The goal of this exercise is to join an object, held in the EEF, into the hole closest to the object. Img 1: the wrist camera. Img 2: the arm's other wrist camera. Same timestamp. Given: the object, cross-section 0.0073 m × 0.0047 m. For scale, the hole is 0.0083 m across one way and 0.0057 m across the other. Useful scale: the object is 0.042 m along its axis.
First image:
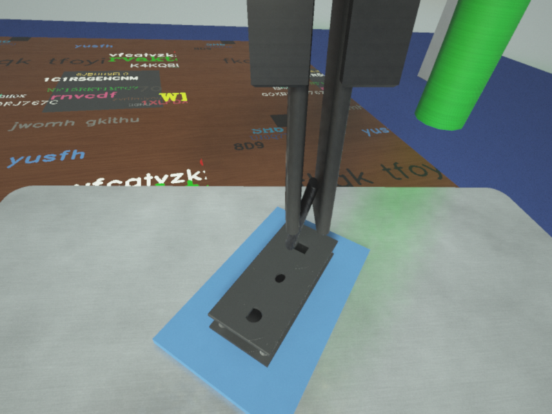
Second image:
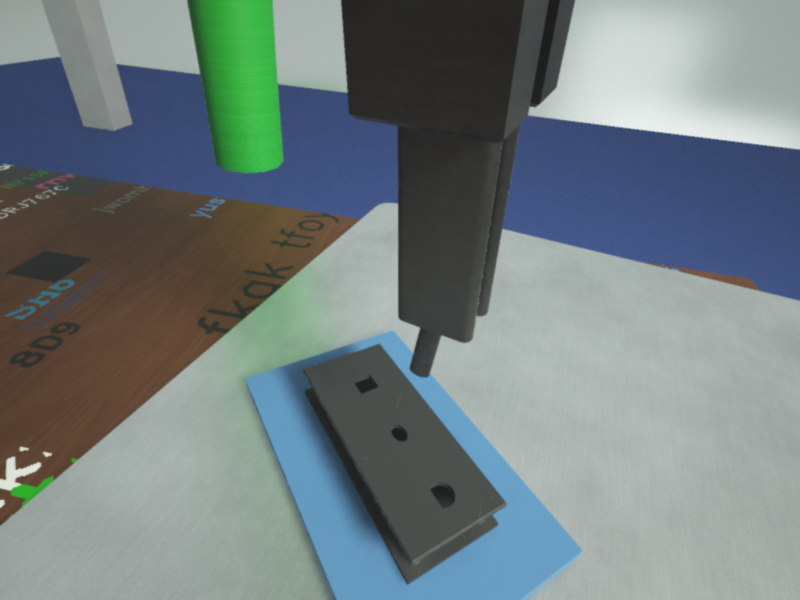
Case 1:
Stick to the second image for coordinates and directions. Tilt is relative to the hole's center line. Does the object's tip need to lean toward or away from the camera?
It needs to lean away from the camera.

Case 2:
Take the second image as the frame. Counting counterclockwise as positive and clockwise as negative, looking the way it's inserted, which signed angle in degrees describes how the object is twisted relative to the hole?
31°

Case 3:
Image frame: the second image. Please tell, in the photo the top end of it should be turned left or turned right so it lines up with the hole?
left

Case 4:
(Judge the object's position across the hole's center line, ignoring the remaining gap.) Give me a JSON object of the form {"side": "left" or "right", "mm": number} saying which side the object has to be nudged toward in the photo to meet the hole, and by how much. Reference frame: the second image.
{"side": "left", "mm": 4.0}
